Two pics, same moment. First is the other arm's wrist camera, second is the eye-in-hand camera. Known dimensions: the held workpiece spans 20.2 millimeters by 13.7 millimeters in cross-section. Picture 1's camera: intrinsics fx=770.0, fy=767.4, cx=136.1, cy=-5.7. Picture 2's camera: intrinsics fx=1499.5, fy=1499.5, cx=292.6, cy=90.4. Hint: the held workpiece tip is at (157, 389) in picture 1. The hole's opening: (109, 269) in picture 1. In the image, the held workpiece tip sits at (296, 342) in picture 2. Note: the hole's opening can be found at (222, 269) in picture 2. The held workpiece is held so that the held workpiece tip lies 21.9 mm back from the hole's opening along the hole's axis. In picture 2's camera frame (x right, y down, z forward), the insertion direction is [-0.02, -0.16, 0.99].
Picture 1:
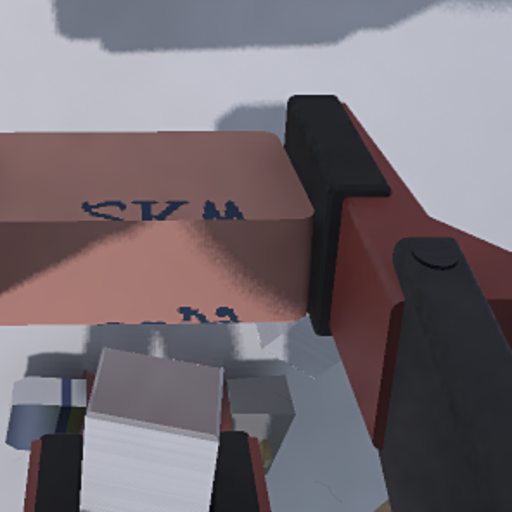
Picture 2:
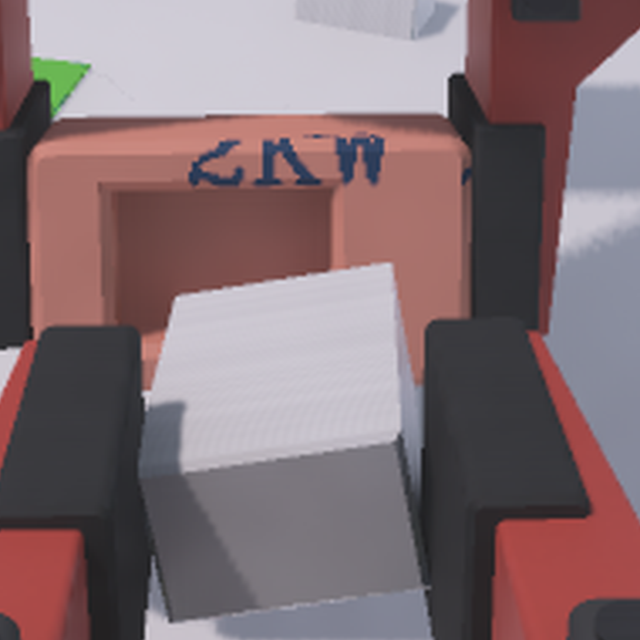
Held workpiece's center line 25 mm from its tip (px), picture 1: (146, 499)

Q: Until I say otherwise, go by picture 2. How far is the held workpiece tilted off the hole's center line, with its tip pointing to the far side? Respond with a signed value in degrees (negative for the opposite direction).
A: -8

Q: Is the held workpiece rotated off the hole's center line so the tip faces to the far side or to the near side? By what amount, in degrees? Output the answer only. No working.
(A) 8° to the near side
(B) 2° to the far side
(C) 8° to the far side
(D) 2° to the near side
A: A
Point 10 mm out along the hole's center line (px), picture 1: (109, 327)
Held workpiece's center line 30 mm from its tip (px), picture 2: (282, 526)

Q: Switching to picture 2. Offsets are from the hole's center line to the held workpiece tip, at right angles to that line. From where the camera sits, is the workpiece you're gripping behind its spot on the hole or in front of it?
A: Behind

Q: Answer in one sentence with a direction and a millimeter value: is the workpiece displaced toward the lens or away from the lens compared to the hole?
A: It is displaced 0.7 mm away from the lens.
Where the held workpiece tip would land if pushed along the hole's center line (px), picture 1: (158, 265)

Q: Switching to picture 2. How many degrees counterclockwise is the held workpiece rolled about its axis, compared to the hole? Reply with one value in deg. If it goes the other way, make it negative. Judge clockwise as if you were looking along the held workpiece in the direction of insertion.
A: 10

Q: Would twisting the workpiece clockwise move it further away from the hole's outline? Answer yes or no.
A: No

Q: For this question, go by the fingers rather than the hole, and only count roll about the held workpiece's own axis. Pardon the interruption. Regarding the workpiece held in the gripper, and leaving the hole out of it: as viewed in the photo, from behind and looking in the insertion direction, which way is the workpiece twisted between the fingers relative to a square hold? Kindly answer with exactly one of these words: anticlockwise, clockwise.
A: anticlockwise

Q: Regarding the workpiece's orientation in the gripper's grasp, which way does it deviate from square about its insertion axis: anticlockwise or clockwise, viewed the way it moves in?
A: Anticlockwise
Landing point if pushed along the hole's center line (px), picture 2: (292, 276)
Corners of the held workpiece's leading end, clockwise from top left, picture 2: (184, 298), (385, 266), (408, 386), (211, 416)

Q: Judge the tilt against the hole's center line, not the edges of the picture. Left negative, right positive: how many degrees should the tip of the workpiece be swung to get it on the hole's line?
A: -3°

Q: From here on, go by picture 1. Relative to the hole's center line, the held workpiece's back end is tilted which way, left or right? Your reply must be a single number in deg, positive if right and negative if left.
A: -4

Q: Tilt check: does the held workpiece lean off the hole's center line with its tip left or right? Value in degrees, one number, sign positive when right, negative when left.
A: 4
